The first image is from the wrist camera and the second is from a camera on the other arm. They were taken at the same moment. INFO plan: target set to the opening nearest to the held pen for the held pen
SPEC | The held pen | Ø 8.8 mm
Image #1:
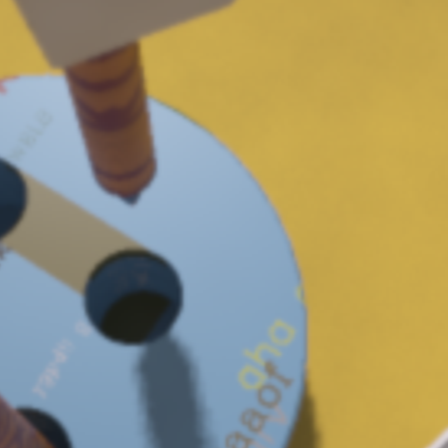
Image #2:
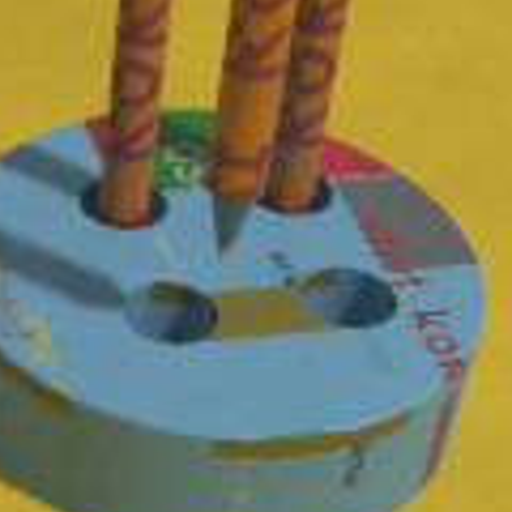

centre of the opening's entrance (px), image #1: x=133, y=296
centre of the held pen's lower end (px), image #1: x=132, y=204
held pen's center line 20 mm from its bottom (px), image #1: x=121, y=151
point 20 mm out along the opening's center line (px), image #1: x=122, y=258
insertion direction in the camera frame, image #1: [0.03, 0.14, 0.99]
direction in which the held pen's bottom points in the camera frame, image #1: [0.03, 0.14, 0.99]
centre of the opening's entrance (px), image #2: x=169, y=312
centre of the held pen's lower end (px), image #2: x=222, y=263
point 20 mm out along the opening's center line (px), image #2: x=182, y=215
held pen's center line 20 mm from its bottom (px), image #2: x=238, y=158
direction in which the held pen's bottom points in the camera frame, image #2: [-0.01, 0.80, 0.60]
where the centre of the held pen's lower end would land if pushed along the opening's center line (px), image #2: x=209, y=343
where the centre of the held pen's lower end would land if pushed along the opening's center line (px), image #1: x=140, y=240
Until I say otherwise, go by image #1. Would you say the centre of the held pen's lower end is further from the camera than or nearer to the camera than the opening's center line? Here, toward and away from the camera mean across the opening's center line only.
further
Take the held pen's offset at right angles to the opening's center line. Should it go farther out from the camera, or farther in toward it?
Farther in toward the camera, 8.9 mm.
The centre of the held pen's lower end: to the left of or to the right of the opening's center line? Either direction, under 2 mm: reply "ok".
right
